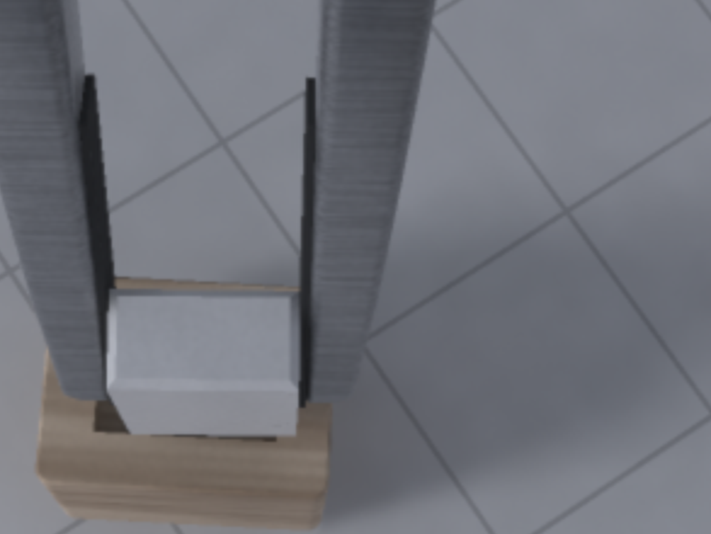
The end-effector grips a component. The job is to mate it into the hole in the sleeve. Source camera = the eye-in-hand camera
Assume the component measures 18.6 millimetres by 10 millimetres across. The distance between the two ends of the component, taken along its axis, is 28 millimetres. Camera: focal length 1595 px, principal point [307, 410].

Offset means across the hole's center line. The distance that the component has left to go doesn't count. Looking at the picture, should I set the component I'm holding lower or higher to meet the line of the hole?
higher
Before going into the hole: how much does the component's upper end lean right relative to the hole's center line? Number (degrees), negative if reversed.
0
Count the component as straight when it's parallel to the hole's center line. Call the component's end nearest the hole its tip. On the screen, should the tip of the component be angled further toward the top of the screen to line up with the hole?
No
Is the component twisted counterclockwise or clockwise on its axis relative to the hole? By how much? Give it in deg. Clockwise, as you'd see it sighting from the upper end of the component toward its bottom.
Counterclockwise, 3°
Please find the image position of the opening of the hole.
[188, 383]
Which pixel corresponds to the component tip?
[214, 393]
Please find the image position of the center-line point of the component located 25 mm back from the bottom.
[204, 345]
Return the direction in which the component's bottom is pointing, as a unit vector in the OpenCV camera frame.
[-0.02, 0.18, 0.98]
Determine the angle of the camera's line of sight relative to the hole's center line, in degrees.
14°
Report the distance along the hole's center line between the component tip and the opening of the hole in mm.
Unclear when looking along the axis: probably 0 to 7 mm. A look from the side would settle it.
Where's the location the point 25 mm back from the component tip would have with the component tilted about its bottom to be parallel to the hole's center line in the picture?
[206, 334]
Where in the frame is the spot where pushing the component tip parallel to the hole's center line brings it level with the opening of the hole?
[215, 400]
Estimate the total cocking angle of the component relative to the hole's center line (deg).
2°
